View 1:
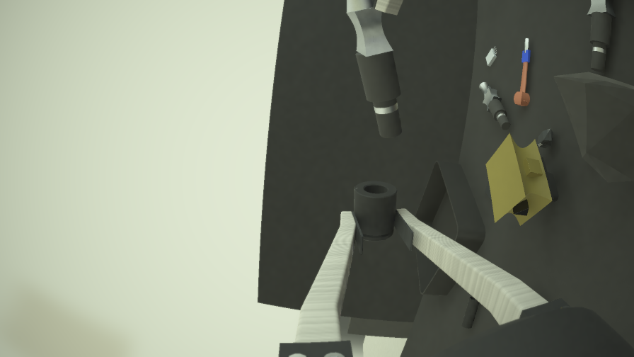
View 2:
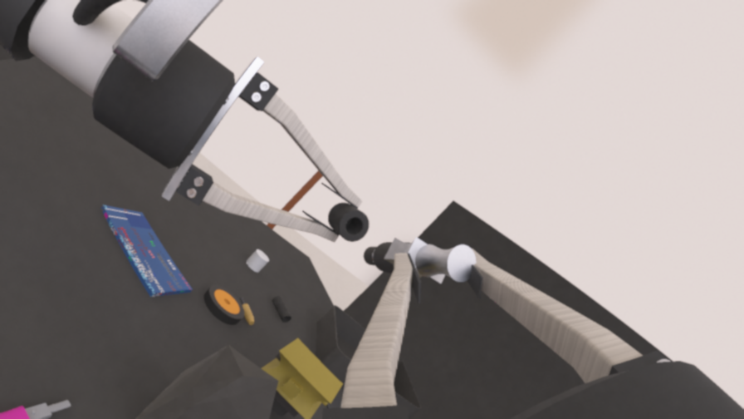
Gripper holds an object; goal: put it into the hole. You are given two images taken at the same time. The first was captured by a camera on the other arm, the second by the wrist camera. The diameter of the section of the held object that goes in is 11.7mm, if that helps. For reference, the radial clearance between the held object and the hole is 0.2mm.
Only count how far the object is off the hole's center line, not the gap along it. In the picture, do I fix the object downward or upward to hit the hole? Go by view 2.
Fix it upward in the picture.
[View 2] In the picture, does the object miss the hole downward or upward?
It misses downward in the picture.
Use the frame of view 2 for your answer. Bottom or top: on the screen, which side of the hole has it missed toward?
bottom
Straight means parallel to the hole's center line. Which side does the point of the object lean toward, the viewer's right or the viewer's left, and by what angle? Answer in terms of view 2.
The viewer's left, 2°
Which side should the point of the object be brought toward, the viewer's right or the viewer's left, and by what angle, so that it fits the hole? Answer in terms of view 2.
The viewer's right, 2°
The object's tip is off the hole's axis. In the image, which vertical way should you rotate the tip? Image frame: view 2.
Up
